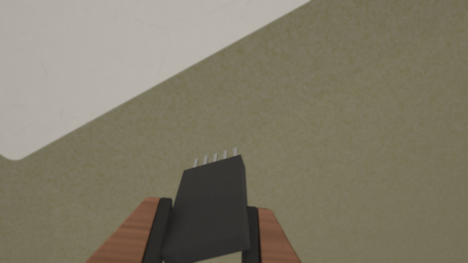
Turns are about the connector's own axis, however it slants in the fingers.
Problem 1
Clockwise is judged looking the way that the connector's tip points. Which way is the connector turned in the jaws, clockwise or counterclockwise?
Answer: Counterclockwise
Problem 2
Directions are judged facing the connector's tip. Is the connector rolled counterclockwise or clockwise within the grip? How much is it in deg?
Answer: Clockwise, 24°
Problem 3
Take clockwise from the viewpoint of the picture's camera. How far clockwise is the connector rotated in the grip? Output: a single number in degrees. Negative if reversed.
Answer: -24
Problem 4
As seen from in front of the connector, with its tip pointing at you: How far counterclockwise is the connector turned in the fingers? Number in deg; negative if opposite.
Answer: -24
